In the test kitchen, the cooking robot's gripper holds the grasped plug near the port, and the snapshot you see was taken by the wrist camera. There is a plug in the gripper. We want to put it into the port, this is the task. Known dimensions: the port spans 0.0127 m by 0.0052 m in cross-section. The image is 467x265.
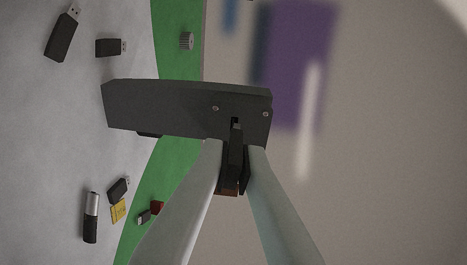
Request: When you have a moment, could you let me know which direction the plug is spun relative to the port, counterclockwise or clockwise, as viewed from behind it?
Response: Clockwise

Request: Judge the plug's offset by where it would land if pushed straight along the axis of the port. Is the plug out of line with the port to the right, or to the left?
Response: right

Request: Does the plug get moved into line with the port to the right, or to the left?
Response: left
